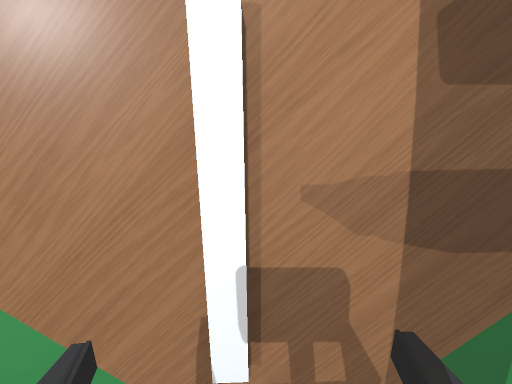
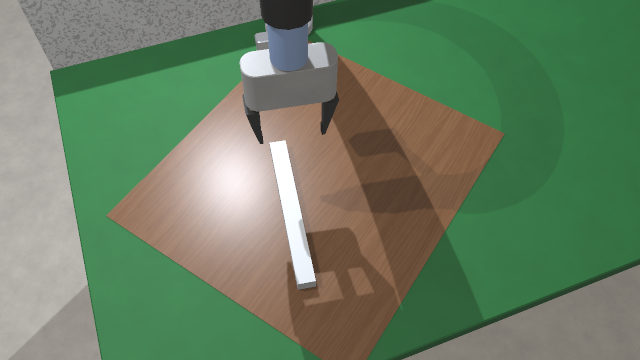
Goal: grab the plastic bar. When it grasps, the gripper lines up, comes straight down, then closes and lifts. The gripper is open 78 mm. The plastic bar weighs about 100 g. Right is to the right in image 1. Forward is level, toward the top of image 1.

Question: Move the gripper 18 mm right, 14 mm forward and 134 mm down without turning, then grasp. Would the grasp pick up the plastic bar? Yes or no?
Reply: No

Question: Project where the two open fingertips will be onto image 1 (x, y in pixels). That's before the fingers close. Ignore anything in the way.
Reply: (203, 149) and (340, 146)

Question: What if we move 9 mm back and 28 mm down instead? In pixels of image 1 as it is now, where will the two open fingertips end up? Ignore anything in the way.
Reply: (128, 308) and (358, 300)
